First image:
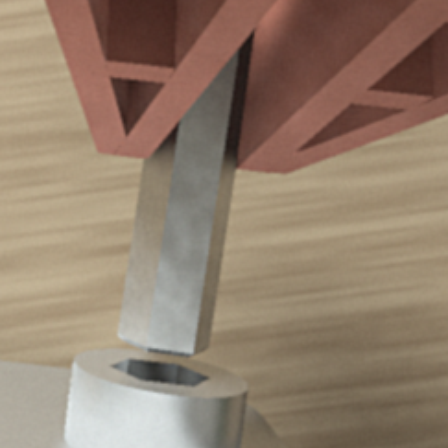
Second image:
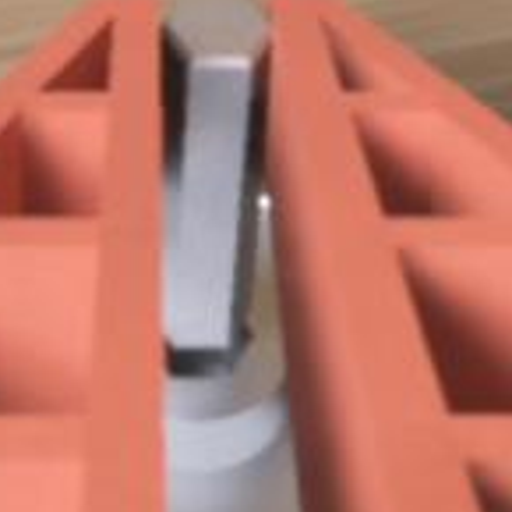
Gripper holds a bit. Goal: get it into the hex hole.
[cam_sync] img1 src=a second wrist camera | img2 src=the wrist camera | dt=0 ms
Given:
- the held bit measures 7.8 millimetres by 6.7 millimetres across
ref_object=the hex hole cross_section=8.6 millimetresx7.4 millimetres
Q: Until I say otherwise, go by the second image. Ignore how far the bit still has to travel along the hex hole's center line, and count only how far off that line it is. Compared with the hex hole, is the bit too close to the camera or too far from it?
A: Too far
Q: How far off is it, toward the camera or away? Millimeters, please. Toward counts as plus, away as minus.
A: -0.6 mm
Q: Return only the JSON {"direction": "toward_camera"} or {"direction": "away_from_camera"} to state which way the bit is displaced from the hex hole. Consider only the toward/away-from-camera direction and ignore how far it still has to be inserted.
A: {"direction": "away_from_camera"}
